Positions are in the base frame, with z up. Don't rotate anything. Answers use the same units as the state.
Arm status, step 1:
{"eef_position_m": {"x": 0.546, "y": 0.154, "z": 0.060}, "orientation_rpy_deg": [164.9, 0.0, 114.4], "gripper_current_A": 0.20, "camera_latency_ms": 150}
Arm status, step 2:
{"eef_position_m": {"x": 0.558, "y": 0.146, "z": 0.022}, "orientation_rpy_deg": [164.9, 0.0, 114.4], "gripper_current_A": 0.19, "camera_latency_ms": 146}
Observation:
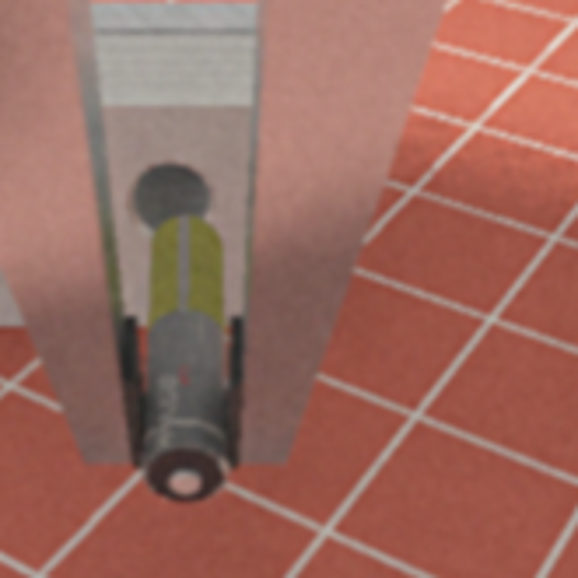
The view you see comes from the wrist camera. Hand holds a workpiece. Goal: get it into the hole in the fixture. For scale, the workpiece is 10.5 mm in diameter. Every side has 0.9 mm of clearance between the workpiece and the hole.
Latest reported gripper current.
0.19 A
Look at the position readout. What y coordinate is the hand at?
0.146
